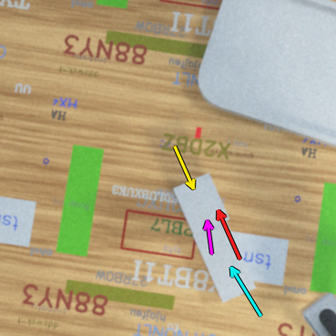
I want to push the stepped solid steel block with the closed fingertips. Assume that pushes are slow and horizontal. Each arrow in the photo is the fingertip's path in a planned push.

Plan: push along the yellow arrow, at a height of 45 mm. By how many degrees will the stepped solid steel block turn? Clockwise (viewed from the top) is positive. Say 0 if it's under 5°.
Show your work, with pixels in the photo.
The push goes from (175, 147) to (193, 188).
In the photo, it goes mostly down.
The center of mass is at (206, 220).
The push's line passes through the center of mass.
Pushing down, through the center of mass, slides it with almost no turn.
Answer: 0
